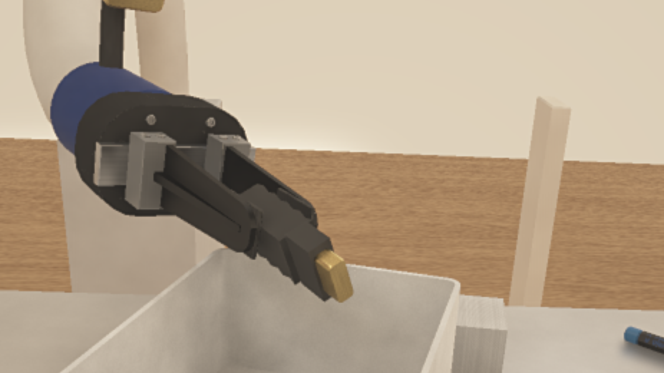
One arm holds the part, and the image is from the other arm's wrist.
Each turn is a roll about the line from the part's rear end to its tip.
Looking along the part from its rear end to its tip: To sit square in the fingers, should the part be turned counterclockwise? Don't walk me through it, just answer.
yes
